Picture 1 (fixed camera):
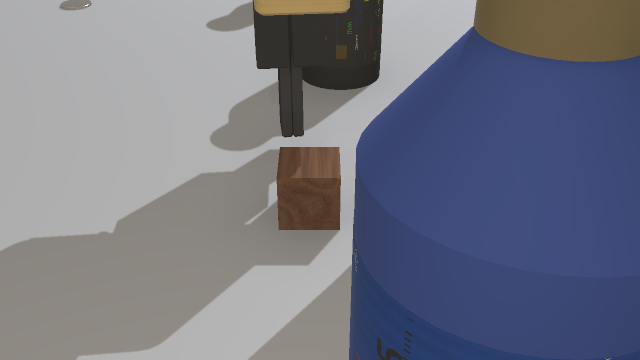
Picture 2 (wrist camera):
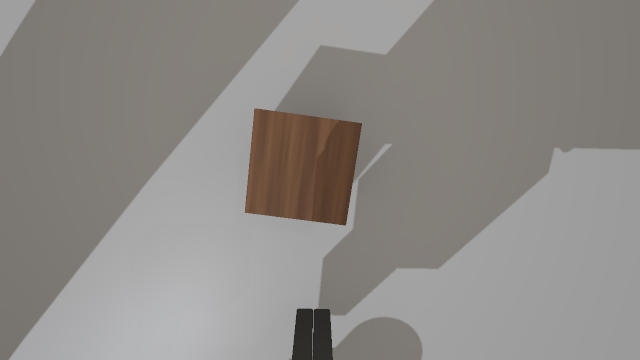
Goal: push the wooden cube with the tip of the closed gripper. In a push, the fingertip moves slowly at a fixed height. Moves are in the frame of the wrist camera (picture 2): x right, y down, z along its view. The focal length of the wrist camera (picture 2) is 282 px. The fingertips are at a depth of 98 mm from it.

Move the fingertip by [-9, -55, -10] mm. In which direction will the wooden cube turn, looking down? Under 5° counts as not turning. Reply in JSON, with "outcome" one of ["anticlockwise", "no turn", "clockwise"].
{"outcome": "clockwise"}
